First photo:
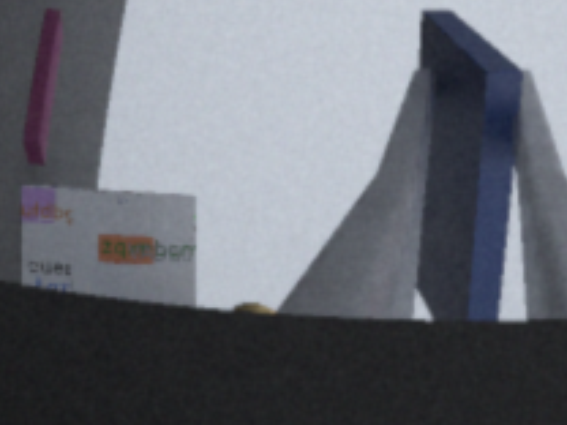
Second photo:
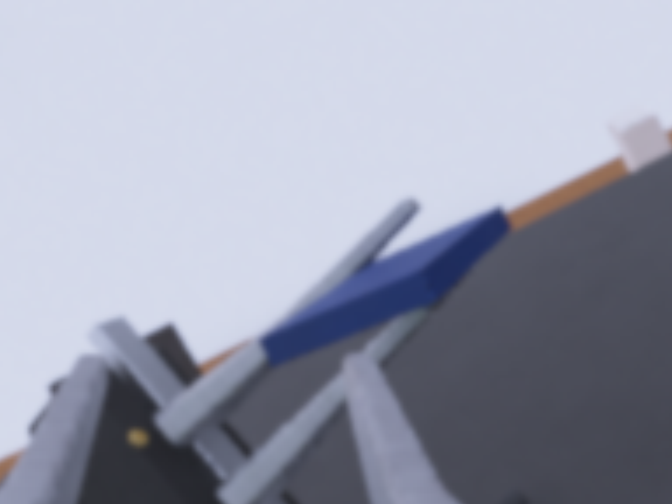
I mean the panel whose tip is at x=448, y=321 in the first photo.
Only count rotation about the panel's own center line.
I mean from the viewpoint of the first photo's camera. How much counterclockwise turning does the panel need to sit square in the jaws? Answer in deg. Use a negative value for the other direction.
-21
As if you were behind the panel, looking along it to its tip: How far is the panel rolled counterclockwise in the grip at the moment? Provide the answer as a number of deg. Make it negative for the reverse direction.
21
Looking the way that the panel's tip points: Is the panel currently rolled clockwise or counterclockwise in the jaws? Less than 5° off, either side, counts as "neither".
counterclockwise
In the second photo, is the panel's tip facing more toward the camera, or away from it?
toward
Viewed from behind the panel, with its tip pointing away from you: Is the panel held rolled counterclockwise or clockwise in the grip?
counterclockwise
